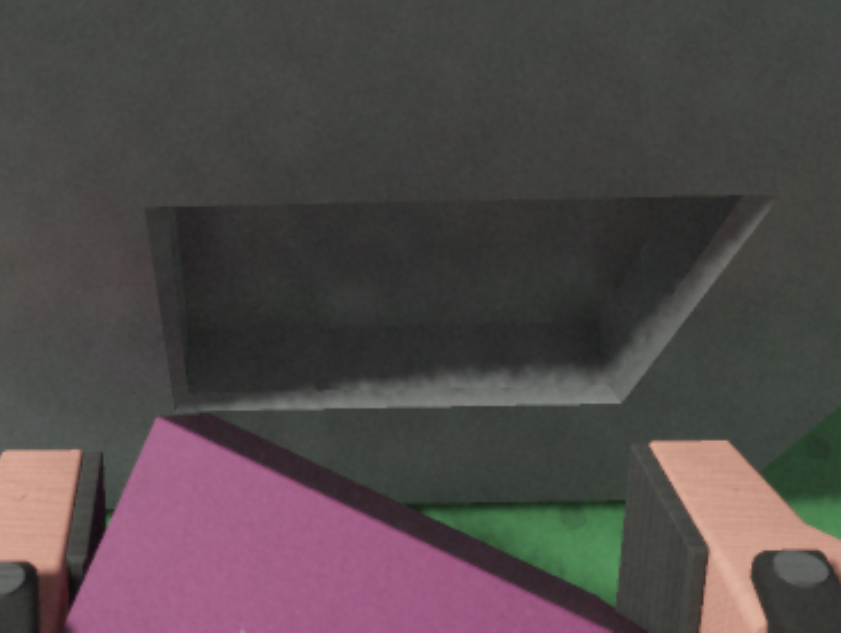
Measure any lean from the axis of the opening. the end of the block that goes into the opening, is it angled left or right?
right

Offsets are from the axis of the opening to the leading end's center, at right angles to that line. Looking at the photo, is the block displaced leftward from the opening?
Yes

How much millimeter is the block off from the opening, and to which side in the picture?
4 mm to the left

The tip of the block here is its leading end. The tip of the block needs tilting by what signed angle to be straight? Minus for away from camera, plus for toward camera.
-16°

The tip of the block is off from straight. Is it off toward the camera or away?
toward
